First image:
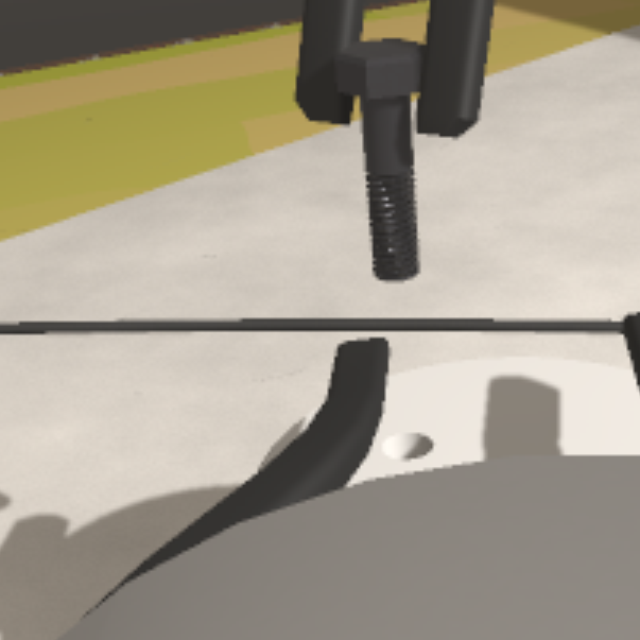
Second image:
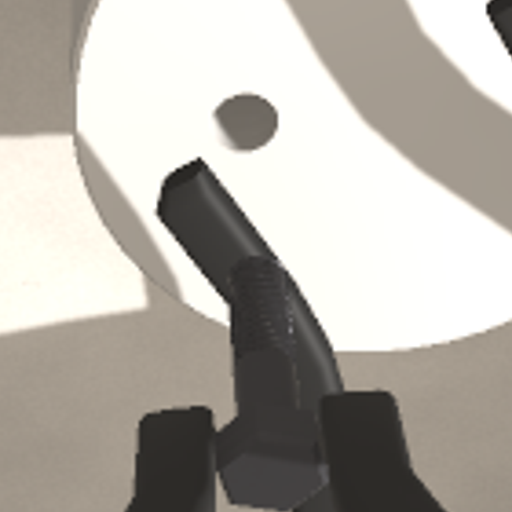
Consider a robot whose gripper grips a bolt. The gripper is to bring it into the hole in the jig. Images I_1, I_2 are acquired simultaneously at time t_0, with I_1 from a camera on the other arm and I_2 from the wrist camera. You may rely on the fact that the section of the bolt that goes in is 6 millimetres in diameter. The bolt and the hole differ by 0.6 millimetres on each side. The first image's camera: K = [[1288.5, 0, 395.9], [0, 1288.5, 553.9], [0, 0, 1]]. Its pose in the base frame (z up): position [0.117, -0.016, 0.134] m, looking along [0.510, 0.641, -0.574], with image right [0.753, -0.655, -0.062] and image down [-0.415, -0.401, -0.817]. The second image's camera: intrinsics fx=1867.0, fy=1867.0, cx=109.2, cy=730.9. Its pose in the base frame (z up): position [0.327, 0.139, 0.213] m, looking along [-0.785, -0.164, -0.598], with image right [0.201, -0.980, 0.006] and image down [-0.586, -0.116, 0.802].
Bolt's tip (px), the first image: x=396, y=273
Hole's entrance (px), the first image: x=407, y=446
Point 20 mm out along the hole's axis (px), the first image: x=398, y=308
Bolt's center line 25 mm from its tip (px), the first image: x=382, y=64
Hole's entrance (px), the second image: x=244, y=123
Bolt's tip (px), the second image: x=257, y=277
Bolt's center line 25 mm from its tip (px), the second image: x=271, y=462
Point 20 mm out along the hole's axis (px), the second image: x=254, y=246
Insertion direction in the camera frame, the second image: [-0.01, -0.80, 0.60]
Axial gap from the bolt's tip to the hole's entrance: 24.8 mm
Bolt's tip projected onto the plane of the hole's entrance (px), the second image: x=244, y=122
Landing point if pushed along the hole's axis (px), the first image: x=407, y=445
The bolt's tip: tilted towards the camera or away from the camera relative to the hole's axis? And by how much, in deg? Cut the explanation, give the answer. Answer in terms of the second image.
0°
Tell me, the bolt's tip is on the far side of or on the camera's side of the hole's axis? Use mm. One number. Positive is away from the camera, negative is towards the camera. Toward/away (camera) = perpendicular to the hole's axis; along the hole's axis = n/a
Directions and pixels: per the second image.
-0.1
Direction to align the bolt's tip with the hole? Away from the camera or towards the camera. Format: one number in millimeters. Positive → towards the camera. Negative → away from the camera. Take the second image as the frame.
-0.1
